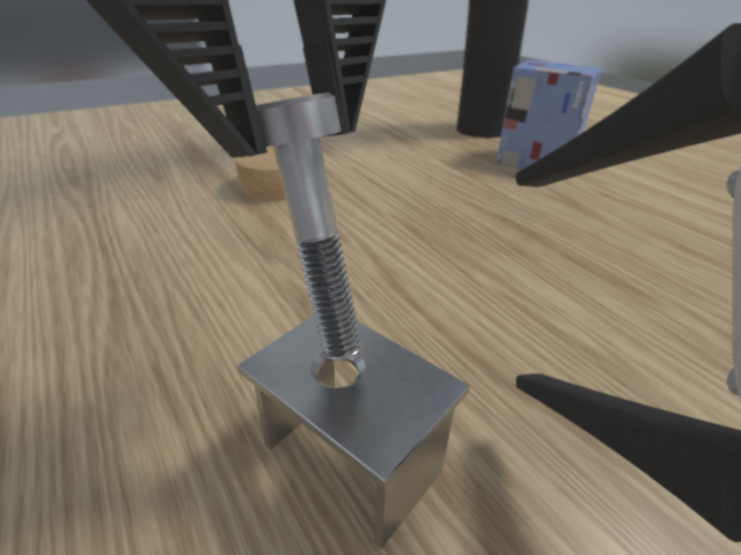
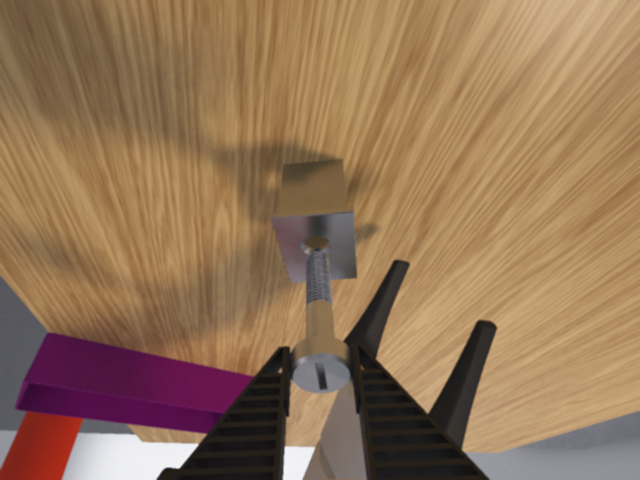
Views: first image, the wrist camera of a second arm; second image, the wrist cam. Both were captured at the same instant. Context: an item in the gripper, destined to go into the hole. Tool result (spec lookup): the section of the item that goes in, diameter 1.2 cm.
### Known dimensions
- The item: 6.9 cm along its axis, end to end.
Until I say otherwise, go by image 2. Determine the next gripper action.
Swing the item's rear end 17° away from the viewer, pivoting on its tip. Move the item 1 mm to the left and 2 mm toward the viewer. Then guide it straight in.
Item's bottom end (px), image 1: (342, 350)
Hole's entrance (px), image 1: (337, 367)
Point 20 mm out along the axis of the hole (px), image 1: (336, 316)
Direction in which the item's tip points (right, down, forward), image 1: [0.17, 0.92, 0.36]
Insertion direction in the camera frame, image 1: [-0.02, 0.82, 0.57]
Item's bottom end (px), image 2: (317, 260)
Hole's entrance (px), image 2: (316, 246)
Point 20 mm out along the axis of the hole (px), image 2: (316, 278)
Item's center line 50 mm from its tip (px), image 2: (320, 334)
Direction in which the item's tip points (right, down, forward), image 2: [-0.03, -0.56, 0.83]
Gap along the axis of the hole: 8 mm
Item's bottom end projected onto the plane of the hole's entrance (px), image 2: (317, 247)
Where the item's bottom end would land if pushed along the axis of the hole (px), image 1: (343, 369)
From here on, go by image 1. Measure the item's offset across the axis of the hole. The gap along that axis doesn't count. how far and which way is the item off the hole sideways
2 mm right
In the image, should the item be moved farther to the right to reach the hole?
No
